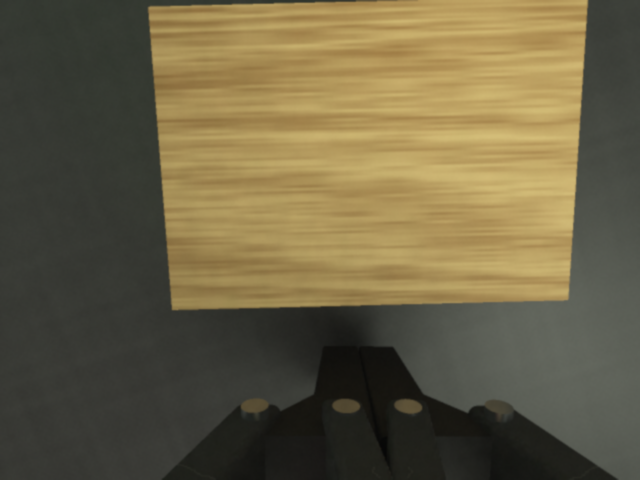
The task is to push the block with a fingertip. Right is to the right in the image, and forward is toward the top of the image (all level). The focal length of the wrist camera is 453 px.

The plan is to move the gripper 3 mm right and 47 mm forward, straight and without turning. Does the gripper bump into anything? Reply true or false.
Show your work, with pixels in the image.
Path of the gripper's tip: (357, 376) to (373, 180)
Height above the table: 7 mm to 7 mm
After 18 mm, a finger hits the block at (244, 303).
Answer: true
